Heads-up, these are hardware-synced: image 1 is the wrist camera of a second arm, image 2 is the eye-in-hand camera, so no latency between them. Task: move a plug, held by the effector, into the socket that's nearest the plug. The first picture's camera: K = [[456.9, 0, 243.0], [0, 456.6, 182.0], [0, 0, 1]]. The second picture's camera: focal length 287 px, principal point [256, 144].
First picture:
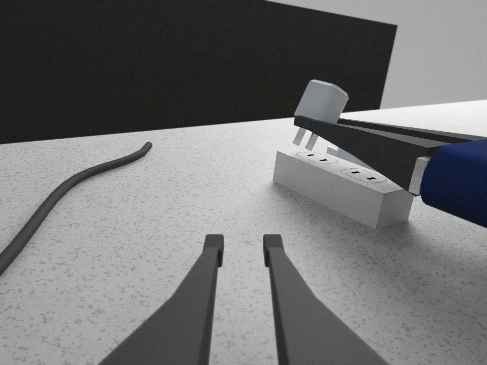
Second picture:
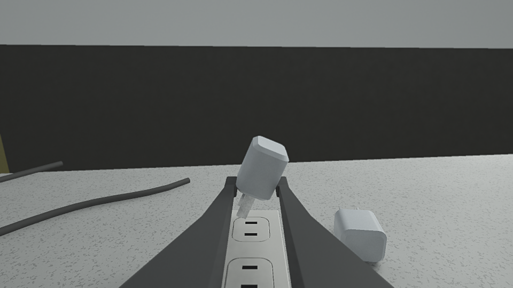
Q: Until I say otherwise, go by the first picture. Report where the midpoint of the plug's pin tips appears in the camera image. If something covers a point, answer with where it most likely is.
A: [301, 147]
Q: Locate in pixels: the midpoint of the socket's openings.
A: [317, 157]
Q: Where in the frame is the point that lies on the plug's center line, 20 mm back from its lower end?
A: [313, 122]
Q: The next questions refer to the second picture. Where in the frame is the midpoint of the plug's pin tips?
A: [241, 211]
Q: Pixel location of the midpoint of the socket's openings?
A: [251, 228]
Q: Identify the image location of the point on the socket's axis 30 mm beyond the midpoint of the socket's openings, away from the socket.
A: [250, 182]
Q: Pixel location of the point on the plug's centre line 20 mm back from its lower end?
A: [253, 185]
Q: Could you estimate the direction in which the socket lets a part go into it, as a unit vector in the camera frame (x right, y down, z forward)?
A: [0.00, 0.97, 0.26]
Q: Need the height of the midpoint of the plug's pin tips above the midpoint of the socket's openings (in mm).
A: 5
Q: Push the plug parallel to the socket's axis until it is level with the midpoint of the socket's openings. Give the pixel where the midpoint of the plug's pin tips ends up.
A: [241, 219]
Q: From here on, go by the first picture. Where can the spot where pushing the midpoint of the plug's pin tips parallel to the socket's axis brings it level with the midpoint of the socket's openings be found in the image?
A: [300, 154]
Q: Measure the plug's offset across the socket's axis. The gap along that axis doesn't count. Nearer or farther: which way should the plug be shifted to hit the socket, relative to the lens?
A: Nearer
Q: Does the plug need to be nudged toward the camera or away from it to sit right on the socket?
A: Toward it
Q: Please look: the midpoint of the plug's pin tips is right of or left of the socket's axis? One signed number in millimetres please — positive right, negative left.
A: -12
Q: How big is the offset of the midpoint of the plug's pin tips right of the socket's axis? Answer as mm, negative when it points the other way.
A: -12
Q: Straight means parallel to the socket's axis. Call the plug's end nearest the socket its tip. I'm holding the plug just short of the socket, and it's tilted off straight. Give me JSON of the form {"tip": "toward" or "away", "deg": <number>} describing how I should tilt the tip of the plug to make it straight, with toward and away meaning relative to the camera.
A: {"tip": "away", "deg": 17}
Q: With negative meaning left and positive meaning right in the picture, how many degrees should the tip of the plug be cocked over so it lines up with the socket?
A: 15°
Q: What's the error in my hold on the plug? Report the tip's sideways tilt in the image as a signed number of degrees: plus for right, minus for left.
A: -15°
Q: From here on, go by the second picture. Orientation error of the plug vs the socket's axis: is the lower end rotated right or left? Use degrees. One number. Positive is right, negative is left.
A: -23
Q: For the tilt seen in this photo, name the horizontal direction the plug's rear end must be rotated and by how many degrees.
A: Left, 23°
